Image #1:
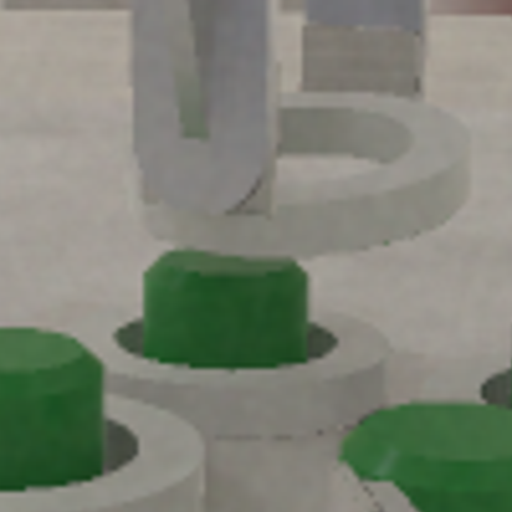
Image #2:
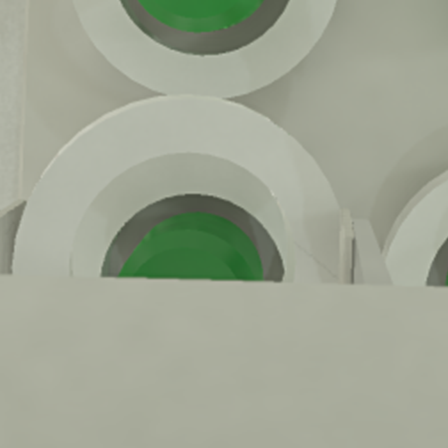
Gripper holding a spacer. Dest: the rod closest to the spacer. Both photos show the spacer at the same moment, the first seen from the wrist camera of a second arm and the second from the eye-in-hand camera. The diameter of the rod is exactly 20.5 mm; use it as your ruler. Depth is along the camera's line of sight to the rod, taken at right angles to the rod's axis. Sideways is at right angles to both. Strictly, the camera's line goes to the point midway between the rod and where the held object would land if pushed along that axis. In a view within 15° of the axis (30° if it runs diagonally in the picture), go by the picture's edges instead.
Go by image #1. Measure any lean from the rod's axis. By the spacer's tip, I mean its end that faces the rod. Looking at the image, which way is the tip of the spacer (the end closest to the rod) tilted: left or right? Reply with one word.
right
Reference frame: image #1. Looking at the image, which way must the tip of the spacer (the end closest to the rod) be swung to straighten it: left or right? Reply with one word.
left
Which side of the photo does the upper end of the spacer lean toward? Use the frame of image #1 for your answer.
The left.
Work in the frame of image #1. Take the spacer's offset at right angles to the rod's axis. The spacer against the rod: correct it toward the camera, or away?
away
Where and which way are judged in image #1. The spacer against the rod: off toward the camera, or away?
toward the camera
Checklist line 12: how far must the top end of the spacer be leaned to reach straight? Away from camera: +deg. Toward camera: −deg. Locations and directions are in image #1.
10°
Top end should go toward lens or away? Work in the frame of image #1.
away
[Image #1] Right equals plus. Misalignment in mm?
8.5 mm
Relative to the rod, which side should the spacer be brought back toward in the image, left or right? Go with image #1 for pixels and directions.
Left
